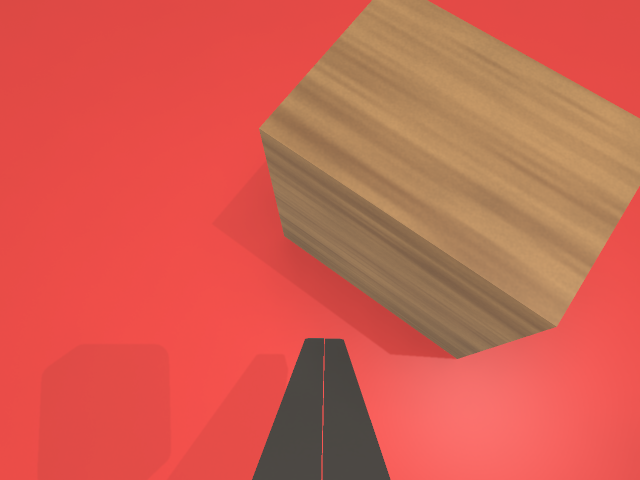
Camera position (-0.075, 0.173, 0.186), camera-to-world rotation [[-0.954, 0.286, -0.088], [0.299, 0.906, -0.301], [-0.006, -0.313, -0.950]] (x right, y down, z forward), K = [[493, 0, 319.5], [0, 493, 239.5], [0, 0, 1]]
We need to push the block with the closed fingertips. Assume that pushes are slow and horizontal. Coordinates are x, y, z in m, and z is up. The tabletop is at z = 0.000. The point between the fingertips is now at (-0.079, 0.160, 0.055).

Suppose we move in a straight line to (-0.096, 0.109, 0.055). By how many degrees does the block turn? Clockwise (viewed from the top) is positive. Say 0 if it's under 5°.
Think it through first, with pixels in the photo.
The push goes from (324, 346) to (327, 159).
In the photo, it goes mostly up.
The center of mass is at (428, 198). Projected to the push's height, it's at (438, 178).
The push's line passes left of the center of mass.
Pushing up, left of the center of mass, turns it clockwise.
Answer: 22
